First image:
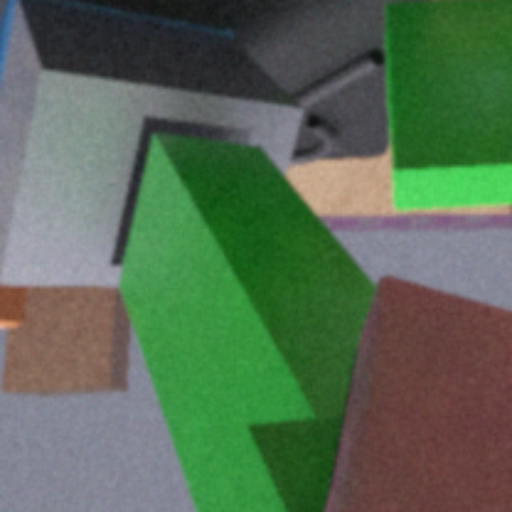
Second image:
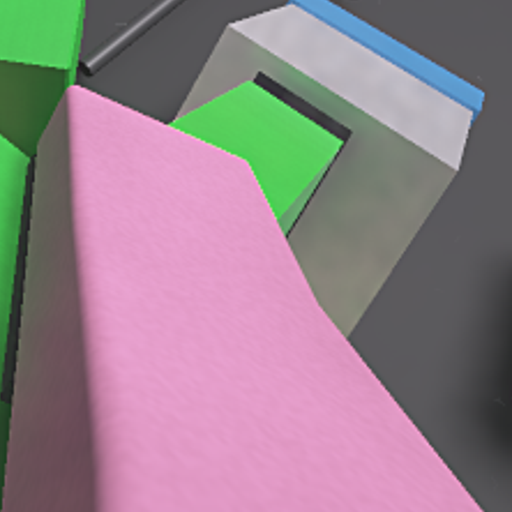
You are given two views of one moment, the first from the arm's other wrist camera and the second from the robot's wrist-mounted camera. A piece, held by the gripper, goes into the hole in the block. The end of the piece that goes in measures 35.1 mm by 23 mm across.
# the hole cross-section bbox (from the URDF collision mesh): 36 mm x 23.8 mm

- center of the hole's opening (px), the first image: x=181, y=196
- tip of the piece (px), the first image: x=190, y=214
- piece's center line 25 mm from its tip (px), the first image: x=222, y=272
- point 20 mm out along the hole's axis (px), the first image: x=204, y=238
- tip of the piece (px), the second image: x=255, y=176
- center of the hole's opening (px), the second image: x=265, y=165
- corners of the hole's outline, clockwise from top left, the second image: x=259, y=70, x=353, y=131, x=272, y=261, x=186, y=196
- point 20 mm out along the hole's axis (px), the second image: x=240, y=189
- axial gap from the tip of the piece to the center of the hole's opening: 9 mm
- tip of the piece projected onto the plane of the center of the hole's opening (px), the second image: x=266, y=166
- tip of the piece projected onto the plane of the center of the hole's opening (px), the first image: x=180, y=196

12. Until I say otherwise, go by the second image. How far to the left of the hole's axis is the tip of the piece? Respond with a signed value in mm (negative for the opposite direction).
0
